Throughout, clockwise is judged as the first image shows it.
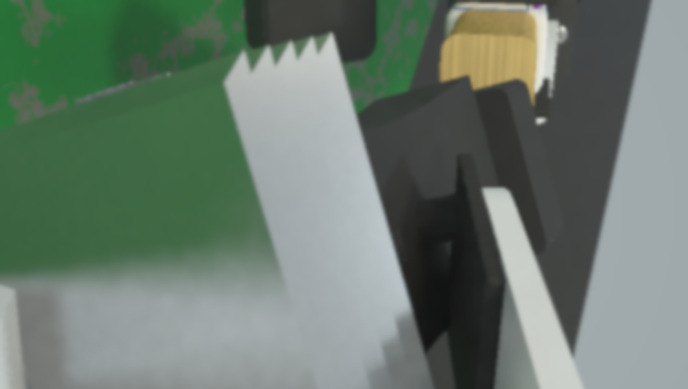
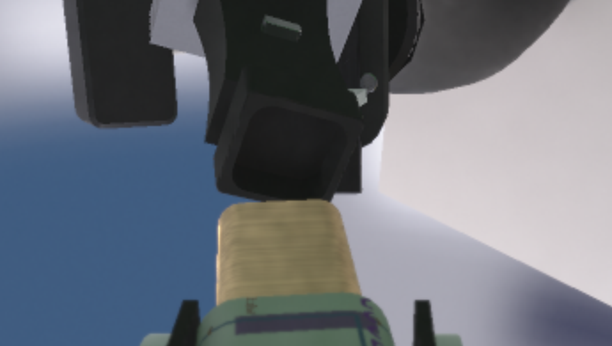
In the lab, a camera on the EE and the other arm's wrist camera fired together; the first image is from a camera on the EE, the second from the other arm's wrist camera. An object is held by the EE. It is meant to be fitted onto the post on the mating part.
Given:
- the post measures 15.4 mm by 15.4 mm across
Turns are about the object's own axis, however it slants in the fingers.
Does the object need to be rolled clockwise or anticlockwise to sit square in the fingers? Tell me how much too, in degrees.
clockwise, 18°
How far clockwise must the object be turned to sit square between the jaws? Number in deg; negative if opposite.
18
